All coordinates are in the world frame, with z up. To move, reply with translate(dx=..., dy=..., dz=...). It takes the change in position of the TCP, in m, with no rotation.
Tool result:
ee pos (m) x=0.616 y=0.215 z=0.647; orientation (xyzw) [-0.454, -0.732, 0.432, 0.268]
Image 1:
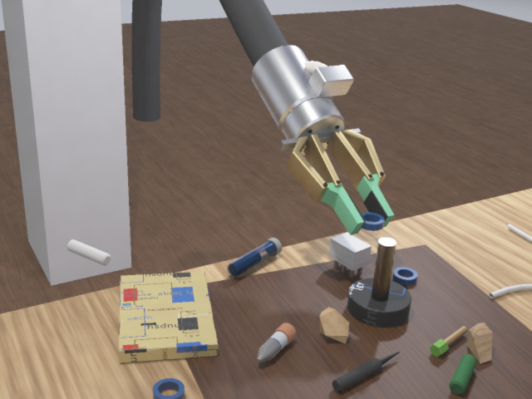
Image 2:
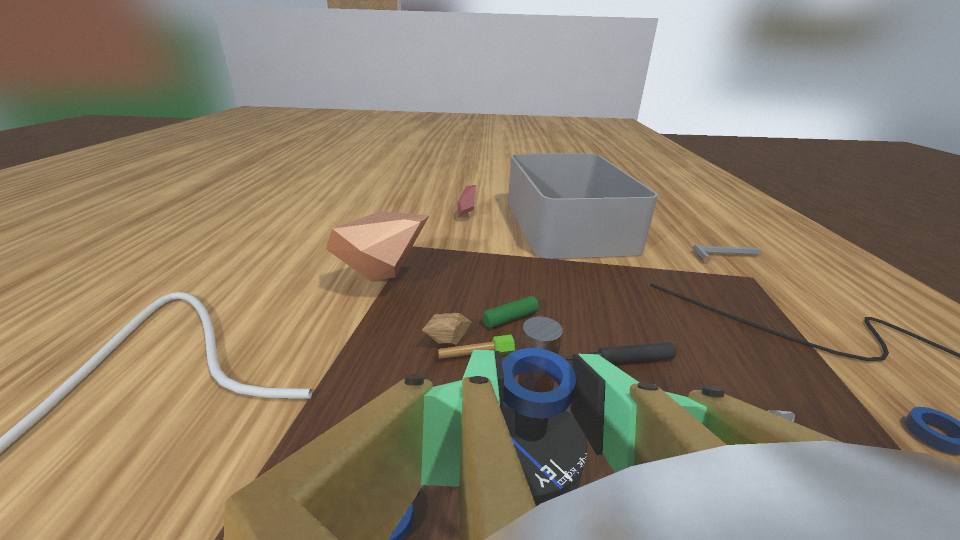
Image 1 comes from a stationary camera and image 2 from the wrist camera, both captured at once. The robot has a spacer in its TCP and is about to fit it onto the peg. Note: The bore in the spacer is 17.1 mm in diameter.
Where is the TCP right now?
x=0.616 y=0.215 z=0.647
